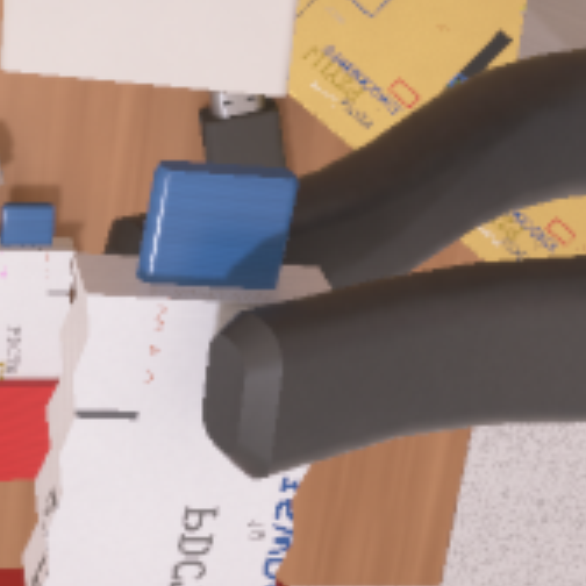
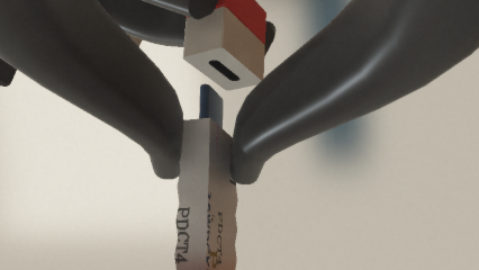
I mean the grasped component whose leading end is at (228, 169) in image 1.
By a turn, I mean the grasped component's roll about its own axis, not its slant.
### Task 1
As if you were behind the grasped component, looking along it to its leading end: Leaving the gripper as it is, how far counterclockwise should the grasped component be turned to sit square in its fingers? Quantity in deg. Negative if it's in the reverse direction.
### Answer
-21

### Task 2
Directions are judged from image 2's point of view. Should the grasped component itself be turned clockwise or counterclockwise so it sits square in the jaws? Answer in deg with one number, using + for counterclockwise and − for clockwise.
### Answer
-21
